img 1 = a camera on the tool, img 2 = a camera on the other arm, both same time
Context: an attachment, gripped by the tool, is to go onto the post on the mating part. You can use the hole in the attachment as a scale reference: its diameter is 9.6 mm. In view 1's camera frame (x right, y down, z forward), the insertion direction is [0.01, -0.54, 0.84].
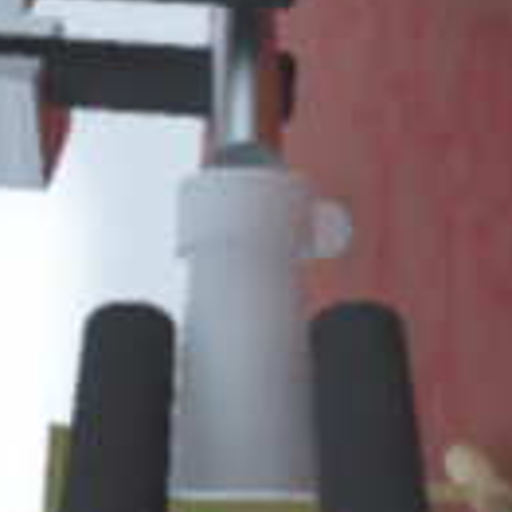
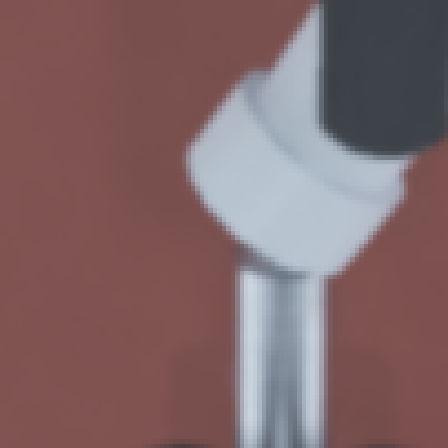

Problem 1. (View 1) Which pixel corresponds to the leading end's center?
(244, 185)
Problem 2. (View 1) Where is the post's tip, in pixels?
(245, 169)
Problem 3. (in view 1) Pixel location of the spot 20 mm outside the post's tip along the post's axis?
(245, 288)
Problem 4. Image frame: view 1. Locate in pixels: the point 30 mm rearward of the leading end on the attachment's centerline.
(243, 453)
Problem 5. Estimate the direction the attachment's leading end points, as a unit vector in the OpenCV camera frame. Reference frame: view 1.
[0.01, -0.92, 0.38]
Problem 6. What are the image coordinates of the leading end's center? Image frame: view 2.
(267, 206)
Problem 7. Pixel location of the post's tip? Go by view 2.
(284, 252)
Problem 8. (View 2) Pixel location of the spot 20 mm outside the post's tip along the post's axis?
(285, 39)
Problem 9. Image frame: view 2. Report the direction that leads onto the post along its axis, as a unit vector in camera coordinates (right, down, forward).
[-0.01, 0.90, 0.44]
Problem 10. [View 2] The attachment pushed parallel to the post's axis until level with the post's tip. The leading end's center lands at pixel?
(267, 252)
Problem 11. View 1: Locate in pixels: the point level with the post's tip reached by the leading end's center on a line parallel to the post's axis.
(244, 160)
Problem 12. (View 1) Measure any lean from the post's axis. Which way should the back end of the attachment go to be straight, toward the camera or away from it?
Toward the camera, by 34°.
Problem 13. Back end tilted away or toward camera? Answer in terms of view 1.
away
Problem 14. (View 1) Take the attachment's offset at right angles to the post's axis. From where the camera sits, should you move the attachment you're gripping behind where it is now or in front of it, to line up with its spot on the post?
Behind
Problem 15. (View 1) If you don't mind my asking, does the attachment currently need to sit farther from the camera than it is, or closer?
farther
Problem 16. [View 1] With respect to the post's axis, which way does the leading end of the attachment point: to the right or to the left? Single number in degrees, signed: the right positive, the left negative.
0
